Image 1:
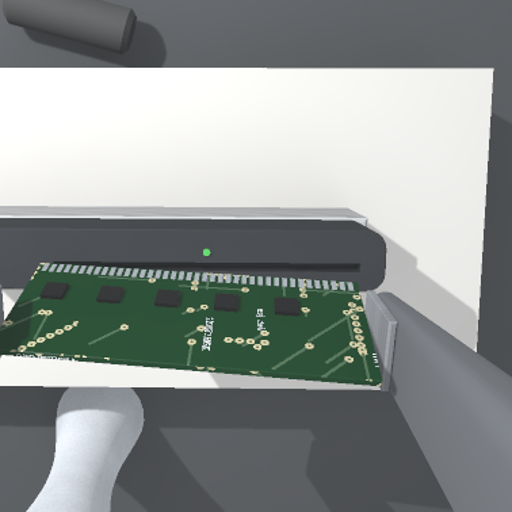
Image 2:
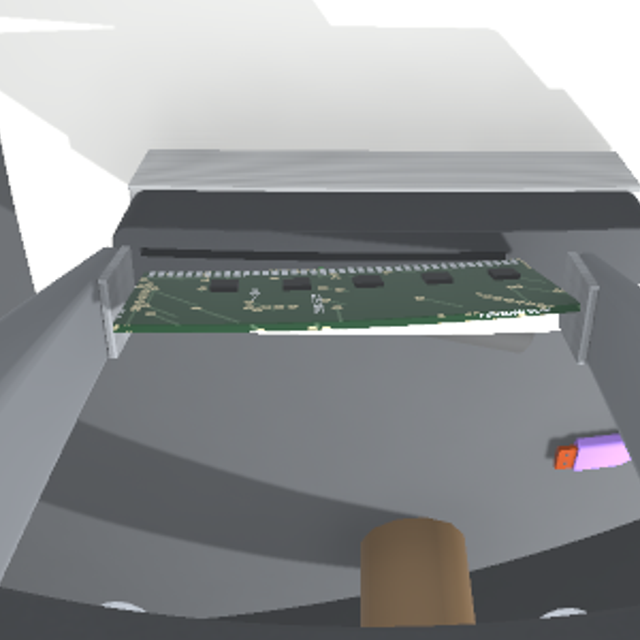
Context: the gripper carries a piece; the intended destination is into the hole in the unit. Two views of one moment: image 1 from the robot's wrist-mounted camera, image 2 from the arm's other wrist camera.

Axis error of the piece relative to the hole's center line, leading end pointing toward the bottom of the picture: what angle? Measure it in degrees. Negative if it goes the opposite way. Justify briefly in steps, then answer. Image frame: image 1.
Leading end at (193, 274)
30 mm back along its center line: (178, 353)
If it were straight, that would be at (195, 311)
The difference has a component of 46.1 px toward the bottom of the picture
At about 4.62 px/mm, that's 46.1 / 4.62 = 10.0 mm
Its tail end leans asin(10.0 / 30) = 19° that way, so its leading end points toward the top of the picture
Answer: -19
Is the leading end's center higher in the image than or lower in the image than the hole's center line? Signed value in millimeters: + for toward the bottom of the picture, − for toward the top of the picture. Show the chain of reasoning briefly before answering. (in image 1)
Leading end at (193, 274), hole at (206, 266)
Gap along the axis ≈ 6.4 mm
Pushed straight in, it lands at (193, 268)
Its miss has a component of 1.5 px toward the bottom of the picture
Scale that way ≈ 3.63 px/mm
Offset = 1.5 / 3.63 = 0.4 mm
Answer: 0.4
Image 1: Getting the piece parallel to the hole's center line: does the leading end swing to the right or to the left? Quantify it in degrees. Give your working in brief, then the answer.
Leading end at (193, 274)
30 mm back along its center line: (178, 353)
If it were straight, that would be at (195, 311)
The difference has a component of 16.9 px to the left
At about 4.77 px/mm, that's 16.9 / 4.77 = 3.5 mm
Its tail end leans asin(3.5 / 30) = 7° that way, so its leading end points to the right
Answer: 7 deg left
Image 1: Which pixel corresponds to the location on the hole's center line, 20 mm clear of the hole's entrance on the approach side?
(209, 287)
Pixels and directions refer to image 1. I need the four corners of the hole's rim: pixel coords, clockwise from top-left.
(57, 261), (356, 263), (355, 272), (58, 269)
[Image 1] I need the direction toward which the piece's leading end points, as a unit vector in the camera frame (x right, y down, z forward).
[0.13, -0.43, 0.89]
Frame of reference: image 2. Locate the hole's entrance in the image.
(321, 256)
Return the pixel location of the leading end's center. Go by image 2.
(336, 271)
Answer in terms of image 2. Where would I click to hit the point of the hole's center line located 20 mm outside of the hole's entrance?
(317, 312)
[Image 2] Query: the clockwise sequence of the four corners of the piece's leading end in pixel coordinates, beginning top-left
(153, 271), (511, 259), (511, 266), (153, 278)
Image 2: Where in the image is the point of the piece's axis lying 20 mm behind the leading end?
(346, 299)
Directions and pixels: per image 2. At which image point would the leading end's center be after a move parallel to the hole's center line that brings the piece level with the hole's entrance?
(337, 255)
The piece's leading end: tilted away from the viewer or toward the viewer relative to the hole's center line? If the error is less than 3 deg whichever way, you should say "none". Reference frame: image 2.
away
